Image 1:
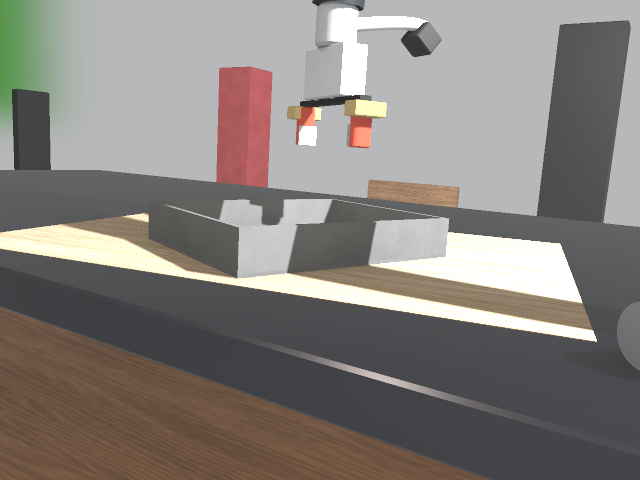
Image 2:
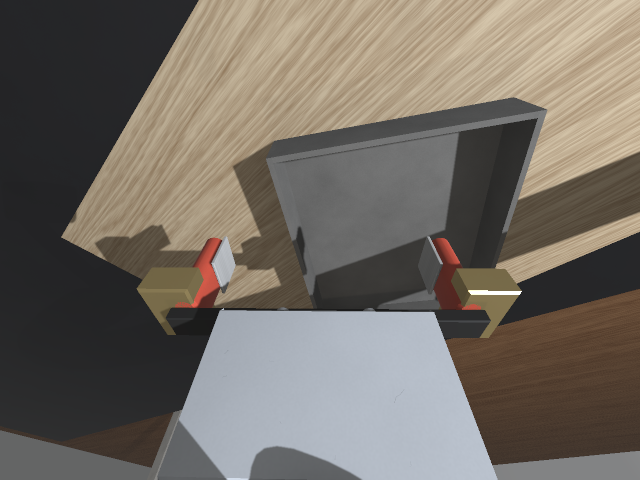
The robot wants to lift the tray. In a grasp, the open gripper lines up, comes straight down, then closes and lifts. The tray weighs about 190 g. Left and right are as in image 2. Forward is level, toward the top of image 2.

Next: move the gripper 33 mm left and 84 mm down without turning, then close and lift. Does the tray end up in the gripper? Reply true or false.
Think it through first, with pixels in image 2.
Open fingertips: (219, 183) and (351, 182)
Their height above the table: 12 mm
Way in: clear.
The fingers overlap it by 24 mm from their tips.
Width at the pads: 7 mm
Once gripped, the pads press on it head-on.
Weight: about 190 g
Center of mass: (391, 241), 115 mm horizontally from the middle of where it's gripped
The pads can hold that.
Answer: true
